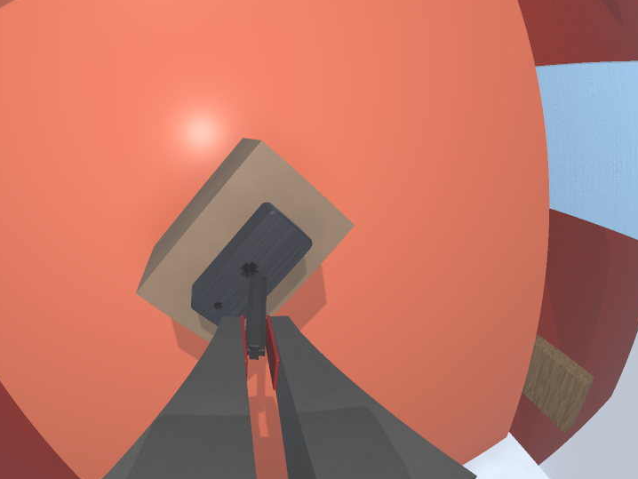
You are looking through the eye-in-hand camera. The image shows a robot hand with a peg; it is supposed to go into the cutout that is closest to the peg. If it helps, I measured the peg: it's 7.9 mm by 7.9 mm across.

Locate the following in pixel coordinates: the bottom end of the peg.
(258, 278)
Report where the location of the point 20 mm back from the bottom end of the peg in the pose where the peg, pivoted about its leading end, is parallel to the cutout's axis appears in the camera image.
(265, 297)
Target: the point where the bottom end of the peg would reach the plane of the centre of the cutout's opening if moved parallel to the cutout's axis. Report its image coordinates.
(253, 266)
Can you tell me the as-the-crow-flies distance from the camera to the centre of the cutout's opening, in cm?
18.3 cm
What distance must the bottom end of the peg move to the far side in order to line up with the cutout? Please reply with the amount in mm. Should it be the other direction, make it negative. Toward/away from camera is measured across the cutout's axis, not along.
+1.6
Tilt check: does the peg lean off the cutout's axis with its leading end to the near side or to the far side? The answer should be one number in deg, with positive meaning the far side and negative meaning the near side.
-7.2
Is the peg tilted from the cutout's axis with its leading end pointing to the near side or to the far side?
Near side
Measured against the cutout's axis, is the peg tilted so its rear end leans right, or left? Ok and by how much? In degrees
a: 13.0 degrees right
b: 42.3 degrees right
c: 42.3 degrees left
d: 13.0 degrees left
d
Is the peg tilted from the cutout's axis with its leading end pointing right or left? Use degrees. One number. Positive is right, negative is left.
+13.0
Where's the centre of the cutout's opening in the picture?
(249, 270)
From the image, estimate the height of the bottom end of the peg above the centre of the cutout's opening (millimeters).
15.8
